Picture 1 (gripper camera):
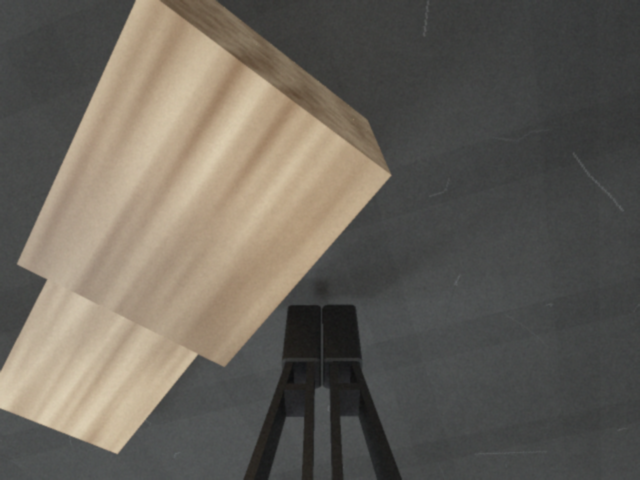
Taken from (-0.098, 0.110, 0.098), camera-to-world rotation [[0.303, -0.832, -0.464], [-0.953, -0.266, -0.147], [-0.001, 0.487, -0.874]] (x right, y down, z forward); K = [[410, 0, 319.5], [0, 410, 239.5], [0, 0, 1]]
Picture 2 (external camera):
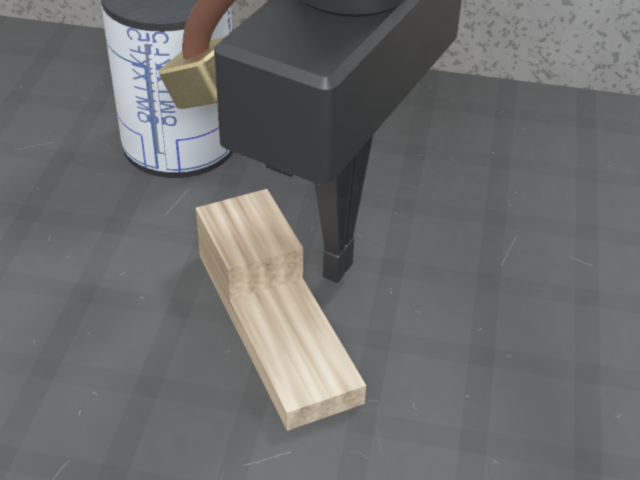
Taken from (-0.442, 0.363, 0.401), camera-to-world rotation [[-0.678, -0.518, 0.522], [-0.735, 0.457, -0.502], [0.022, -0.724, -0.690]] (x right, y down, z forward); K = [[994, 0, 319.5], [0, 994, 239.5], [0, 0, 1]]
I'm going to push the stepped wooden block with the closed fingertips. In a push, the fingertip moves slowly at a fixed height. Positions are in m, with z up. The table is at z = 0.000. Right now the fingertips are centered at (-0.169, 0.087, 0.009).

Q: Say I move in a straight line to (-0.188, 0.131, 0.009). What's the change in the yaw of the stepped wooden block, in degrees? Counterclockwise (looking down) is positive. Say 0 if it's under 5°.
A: -20

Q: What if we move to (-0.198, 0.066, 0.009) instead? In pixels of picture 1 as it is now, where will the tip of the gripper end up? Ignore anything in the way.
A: (355, 399)
